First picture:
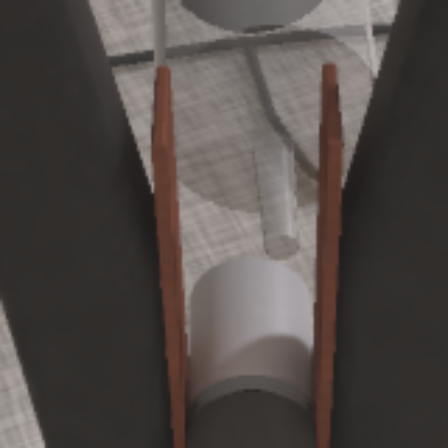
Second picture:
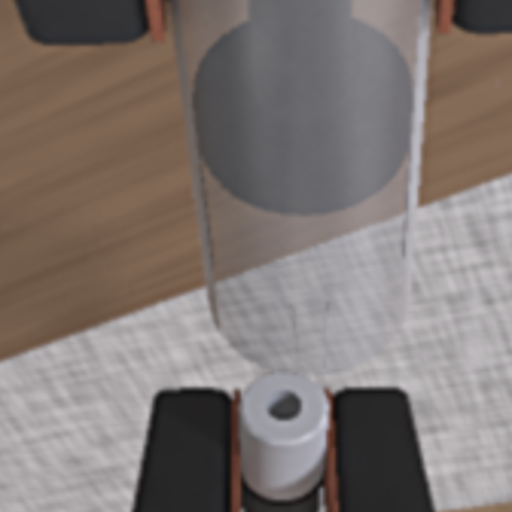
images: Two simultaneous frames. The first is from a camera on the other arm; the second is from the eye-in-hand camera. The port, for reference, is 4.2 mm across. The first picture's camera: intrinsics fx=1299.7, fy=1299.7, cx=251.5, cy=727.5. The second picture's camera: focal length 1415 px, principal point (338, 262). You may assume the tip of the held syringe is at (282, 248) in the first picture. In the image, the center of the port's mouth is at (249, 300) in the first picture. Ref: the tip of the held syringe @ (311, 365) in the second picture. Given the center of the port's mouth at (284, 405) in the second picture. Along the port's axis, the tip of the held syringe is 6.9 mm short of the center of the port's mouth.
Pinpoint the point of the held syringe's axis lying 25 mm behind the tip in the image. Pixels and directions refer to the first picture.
(263, 48)
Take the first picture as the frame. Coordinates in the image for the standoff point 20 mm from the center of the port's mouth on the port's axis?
(247, 138)
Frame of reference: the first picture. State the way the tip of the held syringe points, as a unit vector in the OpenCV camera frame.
[0.06, 0.91, -0.41]
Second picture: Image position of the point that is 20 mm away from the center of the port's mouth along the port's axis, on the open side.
(287, 299)
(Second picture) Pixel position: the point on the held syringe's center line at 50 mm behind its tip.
(301, 46)
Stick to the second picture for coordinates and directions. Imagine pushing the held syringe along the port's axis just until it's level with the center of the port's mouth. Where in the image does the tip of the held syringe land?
(309, 399)
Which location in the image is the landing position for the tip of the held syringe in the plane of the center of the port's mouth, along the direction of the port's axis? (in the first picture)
(283, 306)
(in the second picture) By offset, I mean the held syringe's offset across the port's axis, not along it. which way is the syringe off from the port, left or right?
right
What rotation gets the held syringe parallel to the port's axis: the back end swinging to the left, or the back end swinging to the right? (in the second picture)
right
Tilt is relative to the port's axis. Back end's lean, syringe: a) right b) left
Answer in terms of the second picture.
b
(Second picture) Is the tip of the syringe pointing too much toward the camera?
No
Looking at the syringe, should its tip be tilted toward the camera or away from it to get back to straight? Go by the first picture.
toward
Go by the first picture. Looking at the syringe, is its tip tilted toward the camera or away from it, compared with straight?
away
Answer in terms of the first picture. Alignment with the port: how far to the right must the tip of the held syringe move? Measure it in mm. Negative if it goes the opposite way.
-2.9
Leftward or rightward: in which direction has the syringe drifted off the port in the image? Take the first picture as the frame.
Rightward
